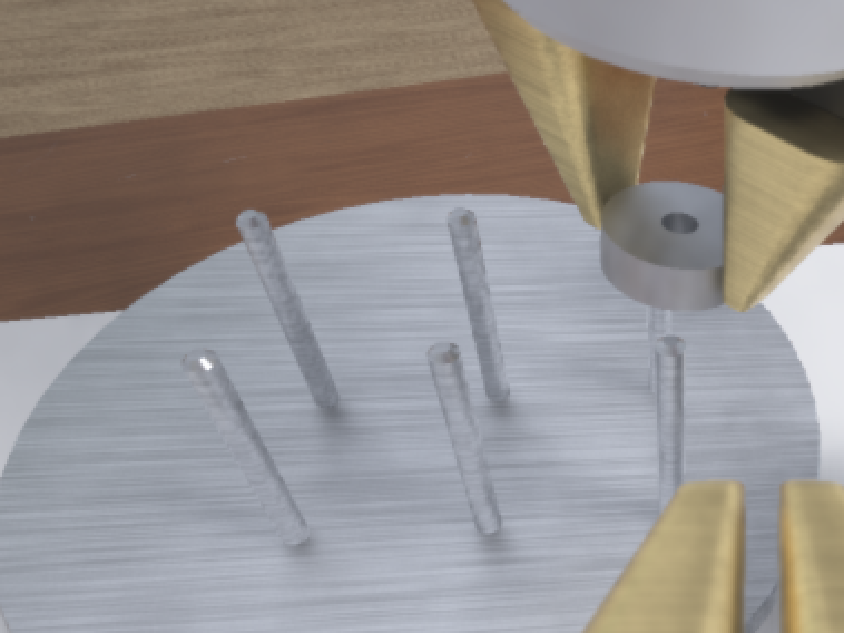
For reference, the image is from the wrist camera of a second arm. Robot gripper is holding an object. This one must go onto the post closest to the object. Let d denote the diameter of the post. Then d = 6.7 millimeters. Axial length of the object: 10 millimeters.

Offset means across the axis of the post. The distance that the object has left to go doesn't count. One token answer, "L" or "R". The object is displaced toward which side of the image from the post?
R

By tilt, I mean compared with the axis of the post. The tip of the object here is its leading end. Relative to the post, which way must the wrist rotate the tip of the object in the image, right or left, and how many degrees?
Right, 5 degrees

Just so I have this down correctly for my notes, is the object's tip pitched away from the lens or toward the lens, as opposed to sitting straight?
Toward

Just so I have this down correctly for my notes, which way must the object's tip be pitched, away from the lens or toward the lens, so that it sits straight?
Away
